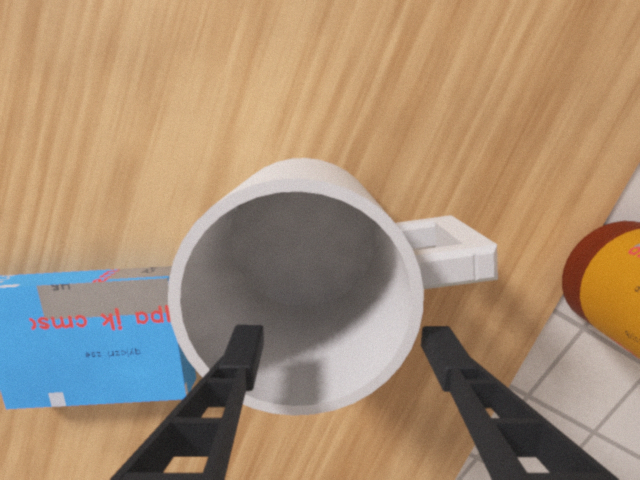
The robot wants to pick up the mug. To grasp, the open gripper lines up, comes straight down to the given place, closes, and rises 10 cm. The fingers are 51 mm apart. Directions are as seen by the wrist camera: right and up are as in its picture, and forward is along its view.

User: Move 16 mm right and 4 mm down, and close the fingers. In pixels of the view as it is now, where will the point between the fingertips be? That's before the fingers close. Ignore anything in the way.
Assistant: [391, 346]

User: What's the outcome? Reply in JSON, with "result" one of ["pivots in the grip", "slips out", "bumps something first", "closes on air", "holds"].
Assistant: {"result": "holds"}

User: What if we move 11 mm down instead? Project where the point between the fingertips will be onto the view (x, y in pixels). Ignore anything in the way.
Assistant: [342, 370]

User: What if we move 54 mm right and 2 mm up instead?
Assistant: [507, 328]

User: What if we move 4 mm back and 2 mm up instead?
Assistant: [343, 331]
